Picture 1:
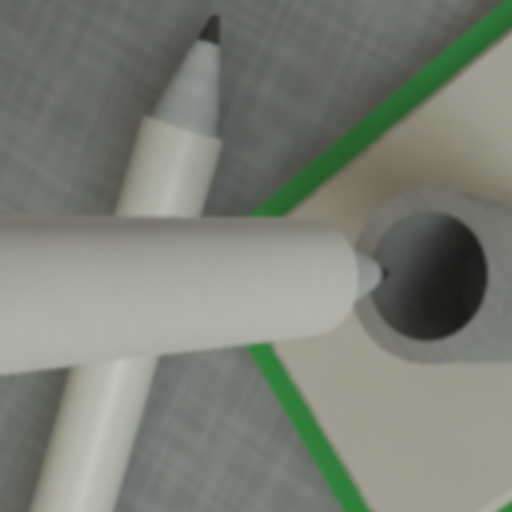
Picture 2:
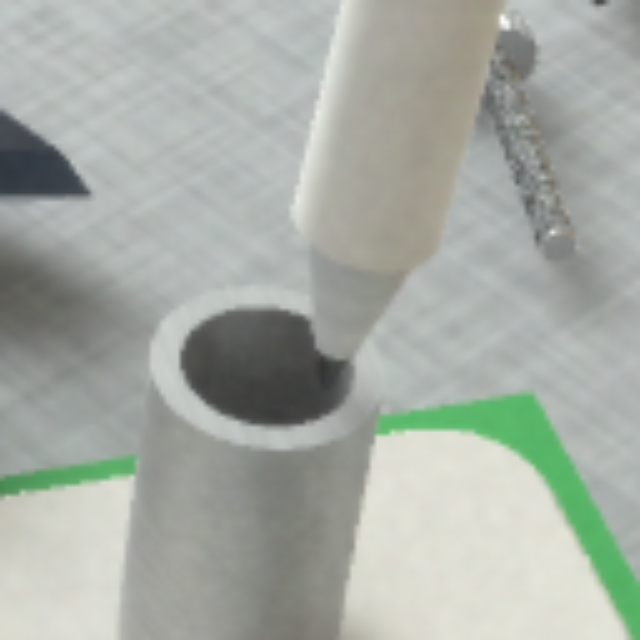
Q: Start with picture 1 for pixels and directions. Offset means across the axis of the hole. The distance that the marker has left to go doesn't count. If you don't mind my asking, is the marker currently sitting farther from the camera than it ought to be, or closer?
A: farther

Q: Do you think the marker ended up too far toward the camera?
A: No

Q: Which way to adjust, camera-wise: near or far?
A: Near.

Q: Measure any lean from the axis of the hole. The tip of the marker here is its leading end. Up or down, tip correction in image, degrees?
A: Down 4.5°

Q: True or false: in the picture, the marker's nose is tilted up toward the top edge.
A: True

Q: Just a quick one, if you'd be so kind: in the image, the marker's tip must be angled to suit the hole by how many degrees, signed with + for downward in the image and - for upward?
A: +4.5°

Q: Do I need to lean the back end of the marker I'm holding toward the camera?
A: Yes.
